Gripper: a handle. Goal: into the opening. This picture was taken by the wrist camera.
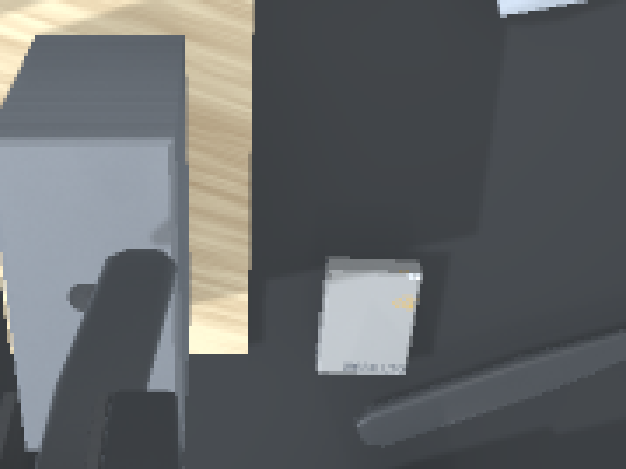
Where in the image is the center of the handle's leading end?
[144, 256]

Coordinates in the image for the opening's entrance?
[106, 297]

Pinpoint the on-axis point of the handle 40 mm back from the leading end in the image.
[97, 401]

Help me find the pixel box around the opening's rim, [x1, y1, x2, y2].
[68, 282, 144, 311]

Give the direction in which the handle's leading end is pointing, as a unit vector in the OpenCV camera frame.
[0.08, -0.53, 0.85]

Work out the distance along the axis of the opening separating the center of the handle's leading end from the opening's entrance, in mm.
3.8 mm

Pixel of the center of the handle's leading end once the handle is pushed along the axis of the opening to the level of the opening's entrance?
[146, 244]

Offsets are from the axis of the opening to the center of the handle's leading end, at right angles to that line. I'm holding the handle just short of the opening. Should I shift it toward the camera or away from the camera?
I should shift it away from the camera.

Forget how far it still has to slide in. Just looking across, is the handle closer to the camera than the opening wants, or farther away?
closer

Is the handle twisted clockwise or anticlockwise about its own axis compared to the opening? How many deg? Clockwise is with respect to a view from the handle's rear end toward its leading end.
0°

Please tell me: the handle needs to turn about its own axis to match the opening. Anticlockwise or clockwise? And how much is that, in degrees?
0°

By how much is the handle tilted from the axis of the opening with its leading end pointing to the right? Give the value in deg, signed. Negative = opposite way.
5

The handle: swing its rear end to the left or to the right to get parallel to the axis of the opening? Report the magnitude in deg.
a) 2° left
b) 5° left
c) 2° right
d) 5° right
d

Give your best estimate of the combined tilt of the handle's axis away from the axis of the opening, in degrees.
5°
